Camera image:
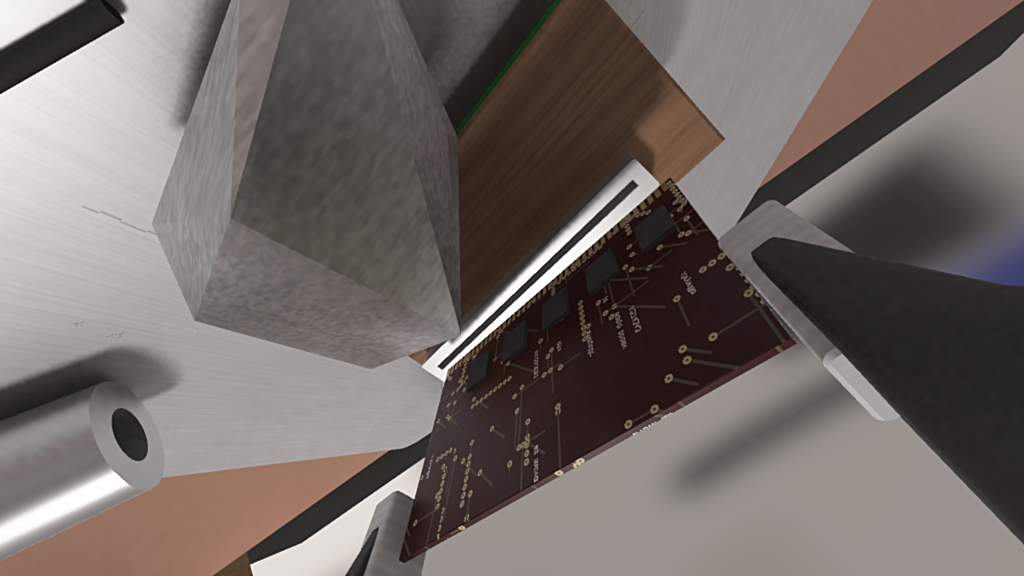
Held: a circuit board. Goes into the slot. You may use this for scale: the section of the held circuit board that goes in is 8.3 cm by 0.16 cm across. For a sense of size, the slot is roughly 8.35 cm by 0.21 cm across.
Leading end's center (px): [542, 290]
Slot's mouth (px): [523, 288]
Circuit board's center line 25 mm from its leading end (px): [542, 354]
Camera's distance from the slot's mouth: 12.2 cm
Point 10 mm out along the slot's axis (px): [522, 307]
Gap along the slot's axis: 8.5 mm
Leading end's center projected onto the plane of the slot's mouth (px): [542, 275]
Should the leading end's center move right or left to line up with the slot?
Left
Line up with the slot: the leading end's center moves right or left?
Left
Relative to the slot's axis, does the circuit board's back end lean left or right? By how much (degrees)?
0.5° left
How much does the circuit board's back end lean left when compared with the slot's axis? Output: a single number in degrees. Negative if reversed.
0.5
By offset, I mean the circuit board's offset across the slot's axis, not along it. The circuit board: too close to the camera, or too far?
Too close
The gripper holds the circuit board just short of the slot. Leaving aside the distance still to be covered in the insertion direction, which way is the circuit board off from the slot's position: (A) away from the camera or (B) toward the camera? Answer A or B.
B
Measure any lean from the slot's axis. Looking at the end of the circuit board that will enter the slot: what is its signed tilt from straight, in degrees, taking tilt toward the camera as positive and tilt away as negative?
3.3°
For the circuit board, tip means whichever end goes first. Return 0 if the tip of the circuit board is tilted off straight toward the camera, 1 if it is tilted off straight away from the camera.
0
